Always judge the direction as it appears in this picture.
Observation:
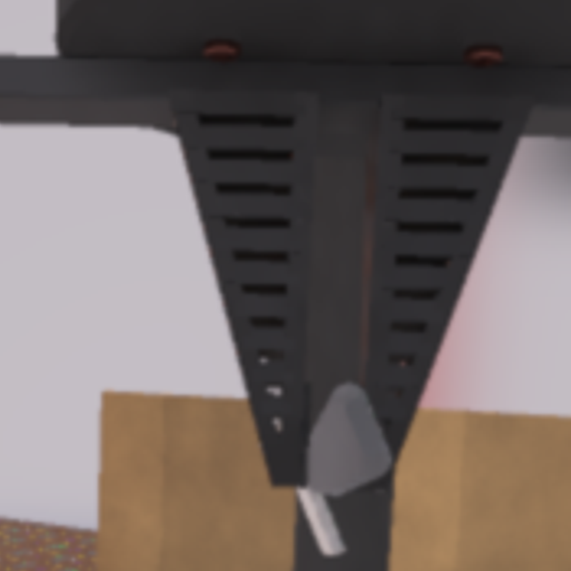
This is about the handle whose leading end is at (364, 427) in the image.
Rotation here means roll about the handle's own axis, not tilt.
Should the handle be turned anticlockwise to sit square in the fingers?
no
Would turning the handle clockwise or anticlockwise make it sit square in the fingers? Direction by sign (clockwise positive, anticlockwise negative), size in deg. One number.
+25
